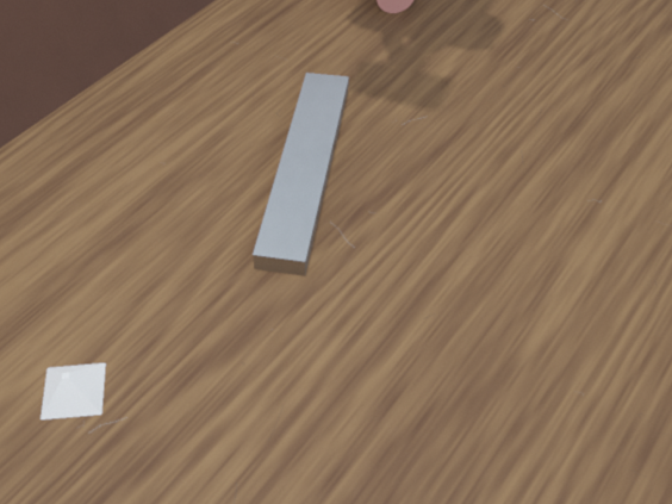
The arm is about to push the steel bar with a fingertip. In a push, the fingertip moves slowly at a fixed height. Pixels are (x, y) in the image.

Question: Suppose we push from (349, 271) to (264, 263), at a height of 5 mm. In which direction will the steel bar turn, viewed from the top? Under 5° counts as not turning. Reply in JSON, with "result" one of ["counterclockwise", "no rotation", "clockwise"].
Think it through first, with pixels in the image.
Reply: In the image, it goes mostly left.
The center of mass is at (305, 164).
The push's line passes below the center of mass.
Pushing left, below the center of mass, turns it clockwise.
Answer: {"result": "clockwise"}
